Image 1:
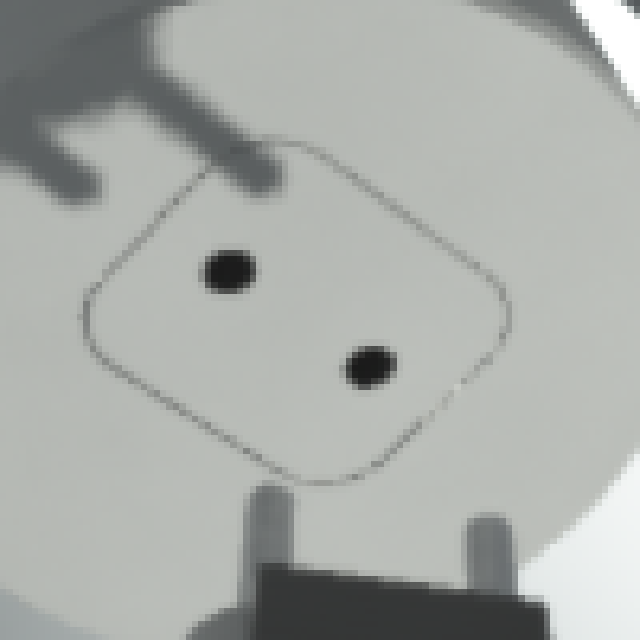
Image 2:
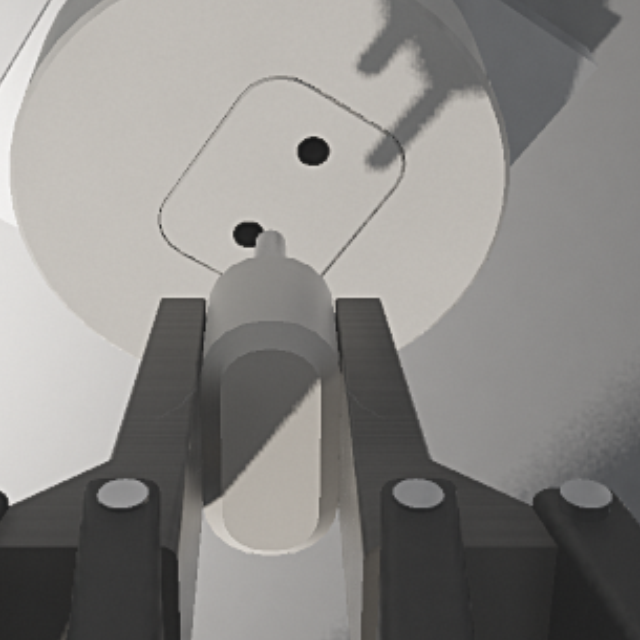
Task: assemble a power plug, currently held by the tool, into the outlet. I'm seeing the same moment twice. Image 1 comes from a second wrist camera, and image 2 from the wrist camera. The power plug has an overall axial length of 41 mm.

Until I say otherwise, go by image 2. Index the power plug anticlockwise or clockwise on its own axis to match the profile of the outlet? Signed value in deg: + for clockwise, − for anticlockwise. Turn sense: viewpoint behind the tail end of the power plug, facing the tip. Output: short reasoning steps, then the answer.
Across its tip, its midline runs from (256, 301) to (284, 301)
Matched to the outlet, that would run from (258, 294) to (282, 308)
So it's rolled about 34° anticlockwise
Final answer: 34
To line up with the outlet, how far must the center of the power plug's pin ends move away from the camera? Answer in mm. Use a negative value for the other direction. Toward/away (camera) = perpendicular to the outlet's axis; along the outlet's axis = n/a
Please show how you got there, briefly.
Image 2: tip at (270, 301), outlet at (280, 193)
Image 1: tip at (380, 515), outlet at (301, 320)
Let g be the gap along the axis, d the offset away from image 2's camera, and s the offset to the right in image 2
s ≈ -1.9 mm
In image 2 it looks 15.9 mm out along the axis: 0.51 g + 0.86 d + 0.01 s = 15.9
In image 1 it looks 2.8 mm across the axis (right is positive): 0.95 d + 0.32 s = 2.8
Solving: g = 25.2 mm, d = 3.6 mm
Final answer: -3.6
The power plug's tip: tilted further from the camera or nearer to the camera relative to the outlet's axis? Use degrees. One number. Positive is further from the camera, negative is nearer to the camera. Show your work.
Tip at (270, 301)
30 mm back along its center line: (270, 405)
If it were straight, that would be at (272, 439)
The difference has a component of 31.8 px nearer to the camera
At about 6.01 px/mm, that's 31.8 / 6.01 = 5.3 mm
Its tail end leans asin(5.3 / 30) = 10° that way, so its tip points further from the camera
Final answer: 10
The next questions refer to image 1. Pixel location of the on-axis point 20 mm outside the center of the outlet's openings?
(333, 457)
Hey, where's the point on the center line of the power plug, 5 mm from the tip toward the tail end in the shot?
(380, 556)
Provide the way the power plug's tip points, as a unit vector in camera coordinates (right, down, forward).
[-0.01, -0.39, 0.92]
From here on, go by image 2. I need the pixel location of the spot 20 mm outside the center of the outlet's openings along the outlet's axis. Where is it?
(282, 261)
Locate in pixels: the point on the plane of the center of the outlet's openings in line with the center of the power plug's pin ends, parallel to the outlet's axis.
(269, 212)
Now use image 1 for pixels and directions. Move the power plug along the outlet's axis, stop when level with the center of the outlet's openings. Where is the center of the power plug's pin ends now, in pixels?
(334, 337)
